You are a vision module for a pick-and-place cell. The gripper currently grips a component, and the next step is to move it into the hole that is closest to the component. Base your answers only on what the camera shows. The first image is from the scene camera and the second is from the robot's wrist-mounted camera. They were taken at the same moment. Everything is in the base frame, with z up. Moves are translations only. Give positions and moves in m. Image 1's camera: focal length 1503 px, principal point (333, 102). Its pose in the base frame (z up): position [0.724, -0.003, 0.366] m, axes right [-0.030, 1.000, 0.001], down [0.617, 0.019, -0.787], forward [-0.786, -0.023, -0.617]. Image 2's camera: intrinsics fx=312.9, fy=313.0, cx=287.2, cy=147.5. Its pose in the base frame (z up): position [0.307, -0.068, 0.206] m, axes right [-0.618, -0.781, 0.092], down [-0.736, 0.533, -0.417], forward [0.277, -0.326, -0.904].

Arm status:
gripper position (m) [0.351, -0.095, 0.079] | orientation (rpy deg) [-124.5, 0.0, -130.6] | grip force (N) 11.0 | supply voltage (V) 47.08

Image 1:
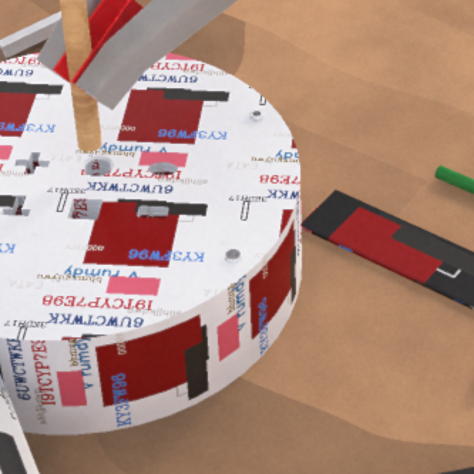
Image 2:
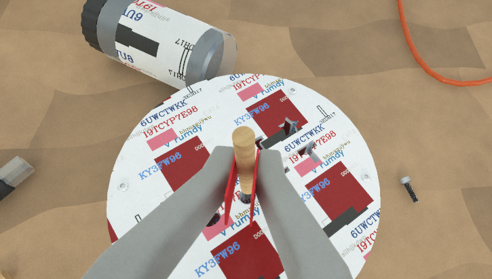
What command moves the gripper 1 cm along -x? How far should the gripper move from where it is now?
[-0.010, 0.000, 0.000]
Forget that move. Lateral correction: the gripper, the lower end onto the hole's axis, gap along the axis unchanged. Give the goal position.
[0.350, -0.094, 0.079]
